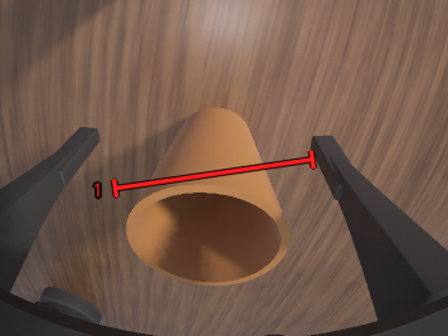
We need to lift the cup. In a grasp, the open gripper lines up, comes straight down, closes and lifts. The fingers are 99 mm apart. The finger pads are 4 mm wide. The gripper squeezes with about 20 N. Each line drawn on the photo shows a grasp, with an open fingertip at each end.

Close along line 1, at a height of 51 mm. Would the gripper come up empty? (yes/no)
no
